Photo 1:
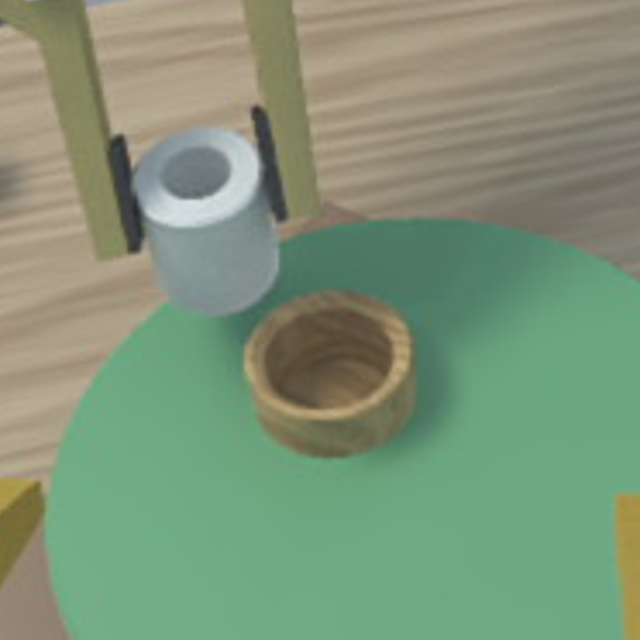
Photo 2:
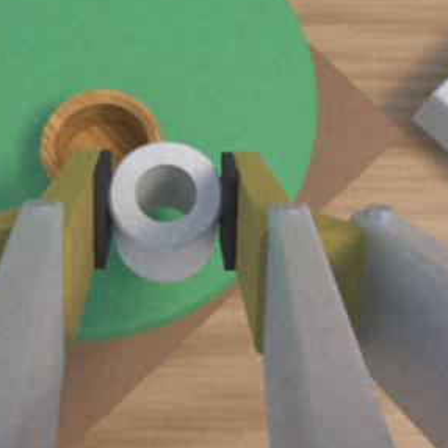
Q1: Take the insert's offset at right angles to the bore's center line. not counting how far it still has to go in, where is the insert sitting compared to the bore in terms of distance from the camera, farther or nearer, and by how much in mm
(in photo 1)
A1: farther, 24.8 mm
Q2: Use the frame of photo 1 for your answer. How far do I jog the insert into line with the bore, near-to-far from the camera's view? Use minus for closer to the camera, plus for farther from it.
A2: -24.8 mm
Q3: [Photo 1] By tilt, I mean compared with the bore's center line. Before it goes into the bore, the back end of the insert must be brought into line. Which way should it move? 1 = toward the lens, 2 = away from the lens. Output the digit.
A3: 2
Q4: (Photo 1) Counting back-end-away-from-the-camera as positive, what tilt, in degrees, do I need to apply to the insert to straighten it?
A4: 5.6 degrees
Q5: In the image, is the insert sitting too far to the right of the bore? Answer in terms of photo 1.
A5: No
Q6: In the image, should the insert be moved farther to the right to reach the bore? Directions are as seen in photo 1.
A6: Yes
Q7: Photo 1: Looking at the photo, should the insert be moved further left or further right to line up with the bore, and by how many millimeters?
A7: Further right, 18.5 mm
